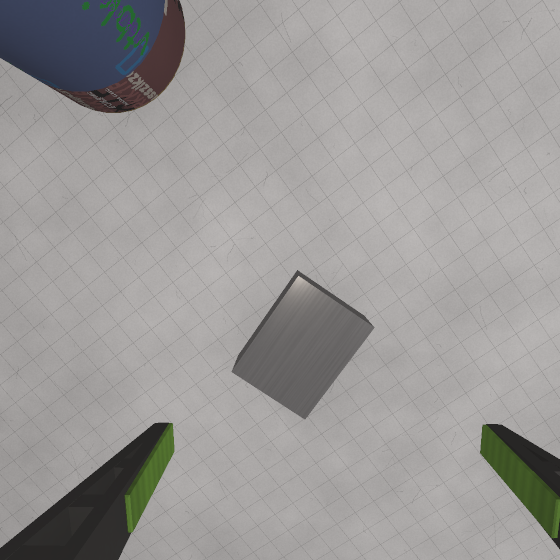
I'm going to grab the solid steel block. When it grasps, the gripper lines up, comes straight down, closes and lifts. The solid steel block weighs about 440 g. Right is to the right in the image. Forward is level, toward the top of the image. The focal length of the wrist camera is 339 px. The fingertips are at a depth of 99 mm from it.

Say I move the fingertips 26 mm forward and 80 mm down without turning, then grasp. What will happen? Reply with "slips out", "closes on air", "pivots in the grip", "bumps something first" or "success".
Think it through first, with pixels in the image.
Open fingertips: (224, 297) and (398, 296)
Their height above the table: 8 mm
Way in: clear.
The fingers overlap it by 14 mm from their tips.
They meet a corner or a slope.
That's too steep for friction to hold.
Answer: slips out

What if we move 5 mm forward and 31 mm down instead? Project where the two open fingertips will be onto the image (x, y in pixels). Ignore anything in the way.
(200, 375) and (435, 375)

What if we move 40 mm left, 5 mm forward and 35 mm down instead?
(104, 369) and (328, 369)

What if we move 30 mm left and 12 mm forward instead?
(70, 398) and (377, 398)

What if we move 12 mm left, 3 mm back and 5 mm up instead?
(125, 456) and (443, 458)

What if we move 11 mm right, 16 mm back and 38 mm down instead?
(232, 416) and (451, 417)

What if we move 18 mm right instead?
(235, 438) and (544, 439)

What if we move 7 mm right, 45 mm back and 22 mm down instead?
(216, 510) and (454, 513)
